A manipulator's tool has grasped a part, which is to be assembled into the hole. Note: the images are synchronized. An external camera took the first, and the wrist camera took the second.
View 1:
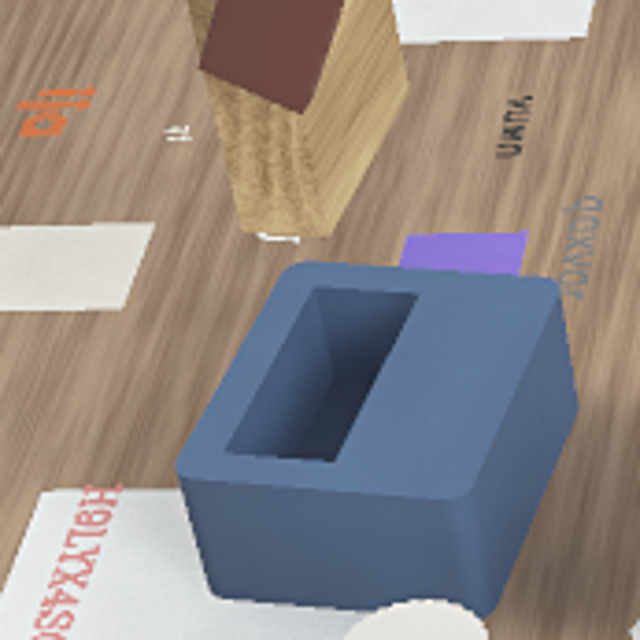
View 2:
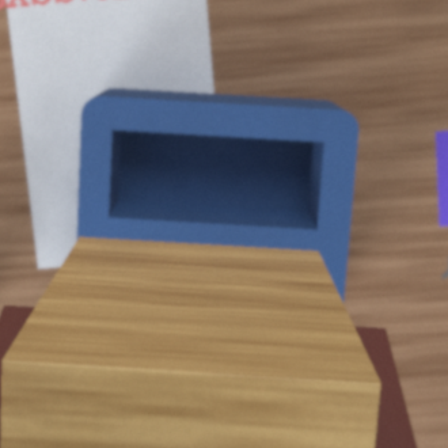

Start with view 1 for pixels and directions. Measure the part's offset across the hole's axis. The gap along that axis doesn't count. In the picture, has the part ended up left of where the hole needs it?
No
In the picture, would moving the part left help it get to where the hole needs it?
Yes
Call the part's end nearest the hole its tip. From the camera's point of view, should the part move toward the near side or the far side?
Toward the far side.
